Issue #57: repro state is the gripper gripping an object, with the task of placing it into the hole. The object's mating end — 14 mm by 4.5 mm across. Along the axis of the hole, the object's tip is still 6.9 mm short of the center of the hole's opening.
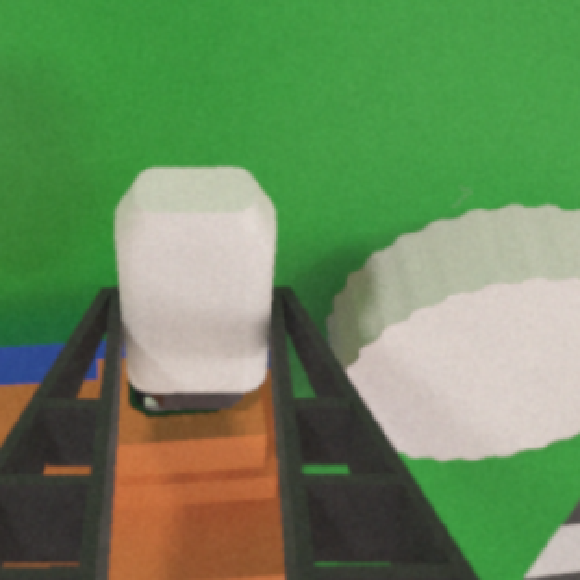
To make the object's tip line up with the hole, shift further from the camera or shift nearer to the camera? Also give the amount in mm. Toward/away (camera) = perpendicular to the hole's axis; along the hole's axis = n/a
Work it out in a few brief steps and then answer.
Tip at (196, 397), hole at (180, 396)
Gap along the axis ≈ 6.9 mm
Pushed straight in, it lands at (196, 420)
Its miss has a component of 24.3 px nearer to the camera
Scale that way ≈ 5.38 px/mm
Offset = 24.3 / 5.38 = 4.5 mm
Answer: 4.5 mm further
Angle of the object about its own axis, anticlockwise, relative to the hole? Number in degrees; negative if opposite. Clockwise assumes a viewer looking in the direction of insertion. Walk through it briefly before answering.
Across its tip, its midline runs from (150, 397) to (242, 396)
Matched to the hole, that would run from (150, 400) to (242, 394)
So it's rolled about 4° clockwise
Answer: -4
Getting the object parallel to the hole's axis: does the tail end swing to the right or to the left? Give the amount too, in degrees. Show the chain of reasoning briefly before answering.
Tip at (196, 397)
30 mm back along its center line: (195, 276)
If it were straight, that would be at (196, 275)
The difference has a component of 0.6 px to the left
At about 7.54 px/mm, that's 0.6 / 7.54 = 0.1 mm
Its tail end leans asin(0.1 / 30) = 0° that way
Answer: 0 deg
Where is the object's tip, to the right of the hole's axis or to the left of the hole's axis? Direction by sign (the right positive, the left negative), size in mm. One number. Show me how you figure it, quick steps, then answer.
Tip at (196, 397), hole at (180, 396)
Gap along the axis ≈ 6.9 mm
Pushed straight in, it lands at (196, 420)
Its miss has a component of 16.3 px to the right
Scale that way ≈ 6.32 px/mm
Offset = 16.3 / 6.32 = 2.6 mm
Answer: 2.6
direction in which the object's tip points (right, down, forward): [0.00, 0.59, 0.81]
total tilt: 0 deg
